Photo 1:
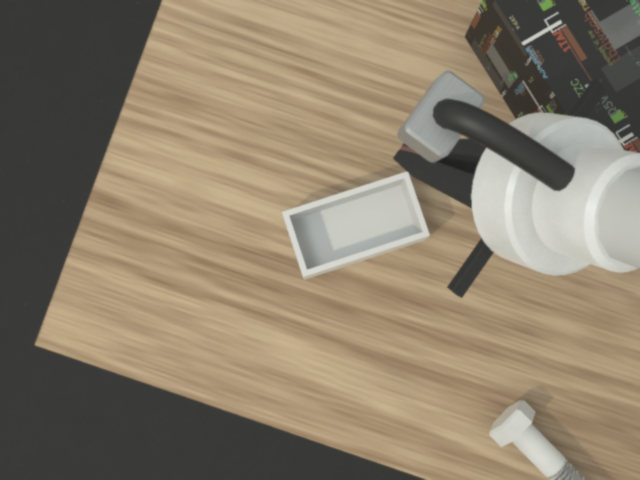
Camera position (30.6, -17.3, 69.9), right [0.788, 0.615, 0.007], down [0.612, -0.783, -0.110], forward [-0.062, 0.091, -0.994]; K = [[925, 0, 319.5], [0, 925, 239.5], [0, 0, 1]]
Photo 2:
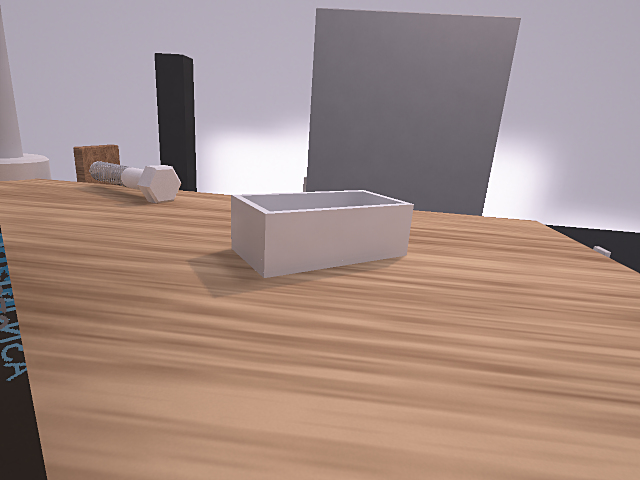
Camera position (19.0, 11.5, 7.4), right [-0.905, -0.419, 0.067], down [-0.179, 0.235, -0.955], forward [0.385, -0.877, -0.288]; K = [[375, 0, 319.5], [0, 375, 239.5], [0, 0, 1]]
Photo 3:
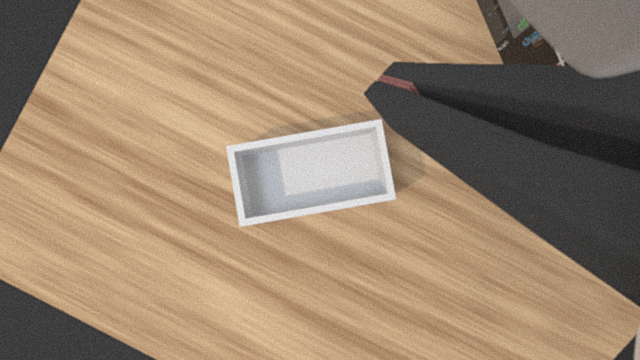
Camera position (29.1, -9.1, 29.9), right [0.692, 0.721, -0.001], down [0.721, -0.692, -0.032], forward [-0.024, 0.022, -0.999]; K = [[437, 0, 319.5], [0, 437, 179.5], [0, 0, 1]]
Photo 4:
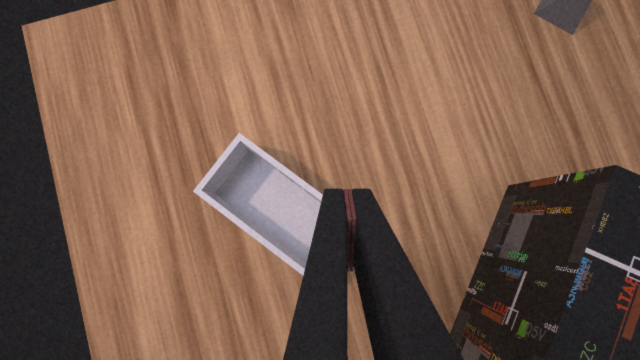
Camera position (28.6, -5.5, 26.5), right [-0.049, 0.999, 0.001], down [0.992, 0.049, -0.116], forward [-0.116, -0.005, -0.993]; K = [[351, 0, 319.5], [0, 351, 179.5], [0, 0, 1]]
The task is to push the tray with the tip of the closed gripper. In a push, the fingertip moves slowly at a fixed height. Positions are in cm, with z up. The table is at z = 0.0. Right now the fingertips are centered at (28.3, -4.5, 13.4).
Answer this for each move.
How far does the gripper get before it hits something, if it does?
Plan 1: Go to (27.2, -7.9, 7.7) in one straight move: All the way
